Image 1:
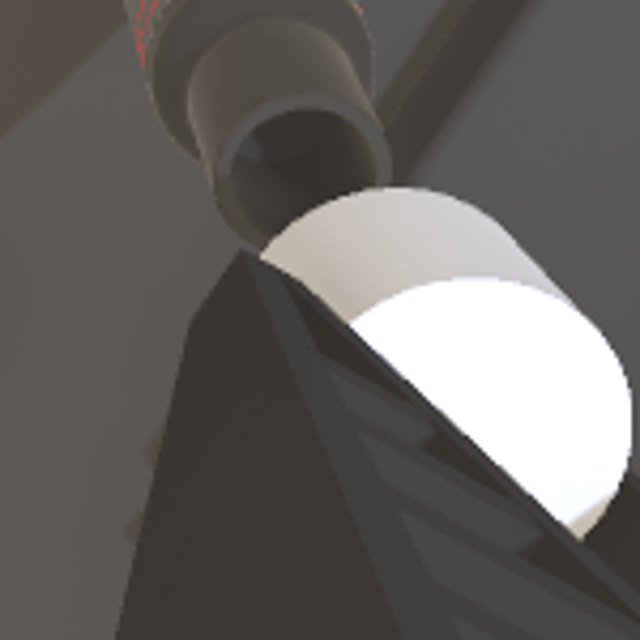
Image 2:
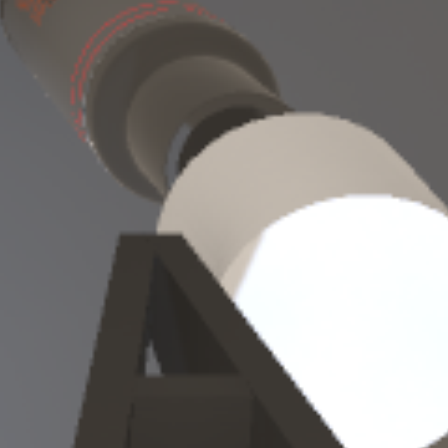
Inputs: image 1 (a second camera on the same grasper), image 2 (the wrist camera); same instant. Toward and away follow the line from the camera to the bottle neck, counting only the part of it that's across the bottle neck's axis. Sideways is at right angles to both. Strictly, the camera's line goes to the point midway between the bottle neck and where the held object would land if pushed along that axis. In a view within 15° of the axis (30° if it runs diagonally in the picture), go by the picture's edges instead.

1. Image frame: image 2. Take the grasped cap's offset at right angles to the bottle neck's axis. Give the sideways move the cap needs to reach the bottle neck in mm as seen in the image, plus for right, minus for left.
+1.9 mm
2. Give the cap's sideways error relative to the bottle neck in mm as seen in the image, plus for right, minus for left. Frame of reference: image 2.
-1.9 mm
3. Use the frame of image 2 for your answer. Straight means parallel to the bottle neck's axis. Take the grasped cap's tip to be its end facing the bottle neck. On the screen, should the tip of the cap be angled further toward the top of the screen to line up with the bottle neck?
No
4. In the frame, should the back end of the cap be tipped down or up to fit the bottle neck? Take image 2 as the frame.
up
